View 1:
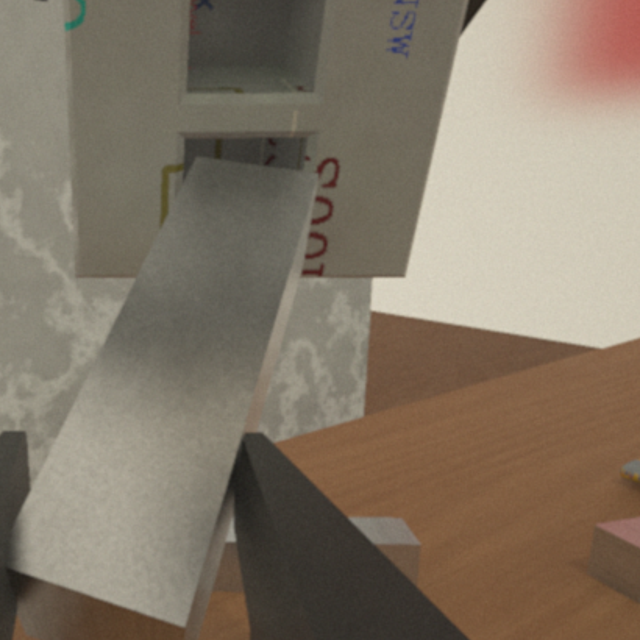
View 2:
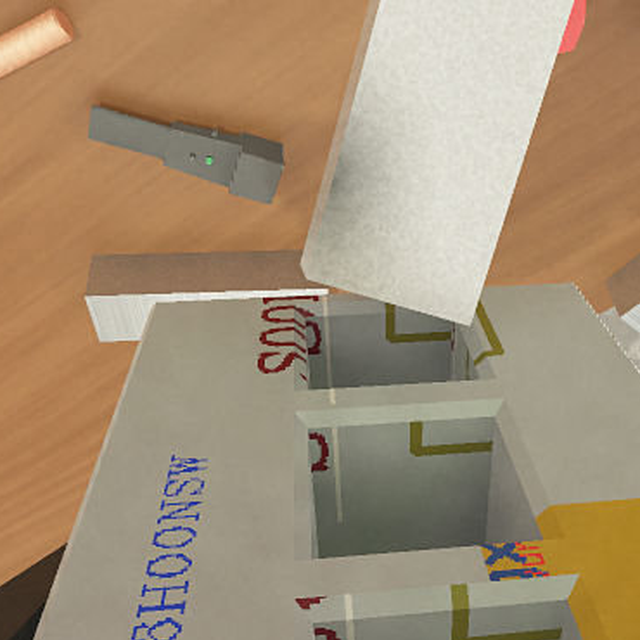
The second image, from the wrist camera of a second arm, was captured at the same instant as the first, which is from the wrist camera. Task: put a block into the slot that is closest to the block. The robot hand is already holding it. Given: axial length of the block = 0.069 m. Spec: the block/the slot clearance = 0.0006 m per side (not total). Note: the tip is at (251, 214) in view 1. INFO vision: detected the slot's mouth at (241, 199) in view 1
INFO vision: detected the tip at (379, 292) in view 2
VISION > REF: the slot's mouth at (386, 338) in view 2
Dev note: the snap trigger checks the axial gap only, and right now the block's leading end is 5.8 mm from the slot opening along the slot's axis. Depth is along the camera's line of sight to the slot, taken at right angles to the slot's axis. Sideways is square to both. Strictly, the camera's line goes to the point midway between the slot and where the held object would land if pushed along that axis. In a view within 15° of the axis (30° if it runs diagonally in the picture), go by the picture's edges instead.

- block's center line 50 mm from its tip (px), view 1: (154, 472)
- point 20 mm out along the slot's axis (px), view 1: (260, 247)
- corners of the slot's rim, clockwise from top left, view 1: (184, 140), (309, 139), (294, 254), (180, 254)
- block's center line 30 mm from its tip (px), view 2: (456, 26)
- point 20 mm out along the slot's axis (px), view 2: (384, 171)
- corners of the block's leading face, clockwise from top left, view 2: (300, 263), (436, 303), (470, 326), (306, 279)
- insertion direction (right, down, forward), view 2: [-0.01, 0.83, 0.55]
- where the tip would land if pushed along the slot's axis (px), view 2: (379, 336)
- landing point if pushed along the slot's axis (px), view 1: (246, 202)
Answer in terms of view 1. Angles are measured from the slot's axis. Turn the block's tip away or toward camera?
away
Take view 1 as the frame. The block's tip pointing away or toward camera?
toward
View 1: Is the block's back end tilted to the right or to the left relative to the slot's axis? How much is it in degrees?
left, 24.6 degrees
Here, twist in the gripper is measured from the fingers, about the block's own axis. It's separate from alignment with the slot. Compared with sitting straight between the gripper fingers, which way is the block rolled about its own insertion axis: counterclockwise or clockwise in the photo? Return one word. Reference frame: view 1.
counterclockwise
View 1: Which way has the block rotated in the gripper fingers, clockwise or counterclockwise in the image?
Counterclockwise
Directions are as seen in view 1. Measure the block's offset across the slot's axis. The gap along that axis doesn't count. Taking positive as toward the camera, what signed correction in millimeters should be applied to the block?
+1 mm
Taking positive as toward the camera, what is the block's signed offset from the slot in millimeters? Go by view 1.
-1 mm
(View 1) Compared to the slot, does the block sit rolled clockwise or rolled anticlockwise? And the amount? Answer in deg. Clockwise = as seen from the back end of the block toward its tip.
0.0 degrees
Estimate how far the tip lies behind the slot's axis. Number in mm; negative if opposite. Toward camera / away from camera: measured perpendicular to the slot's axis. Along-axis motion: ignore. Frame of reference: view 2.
0
